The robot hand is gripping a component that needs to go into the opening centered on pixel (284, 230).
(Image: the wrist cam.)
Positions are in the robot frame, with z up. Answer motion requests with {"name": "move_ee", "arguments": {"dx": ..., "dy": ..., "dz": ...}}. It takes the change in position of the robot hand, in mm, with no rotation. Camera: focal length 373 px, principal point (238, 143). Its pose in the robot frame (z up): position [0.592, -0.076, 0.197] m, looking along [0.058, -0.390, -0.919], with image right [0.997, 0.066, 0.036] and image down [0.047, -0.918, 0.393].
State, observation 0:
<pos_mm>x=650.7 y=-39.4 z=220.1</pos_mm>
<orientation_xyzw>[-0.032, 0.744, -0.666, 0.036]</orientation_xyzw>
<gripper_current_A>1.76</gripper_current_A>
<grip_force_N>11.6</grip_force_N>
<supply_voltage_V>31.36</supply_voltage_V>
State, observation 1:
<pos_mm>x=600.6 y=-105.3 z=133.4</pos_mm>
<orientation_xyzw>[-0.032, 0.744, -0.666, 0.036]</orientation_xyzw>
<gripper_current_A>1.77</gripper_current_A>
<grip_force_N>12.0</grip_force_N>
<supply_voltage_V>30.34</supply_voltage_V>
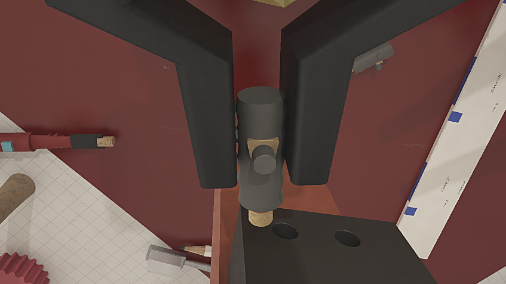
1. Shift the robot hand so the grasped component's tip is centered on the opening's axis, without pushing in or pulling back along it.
{"name": "move_ee", "arguments": {"dx": 6.1, "dy": -0.6, "dz": -1.4}}
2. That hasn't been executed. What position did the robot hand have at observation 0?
x=650.7 y=-39.4 z=220.1
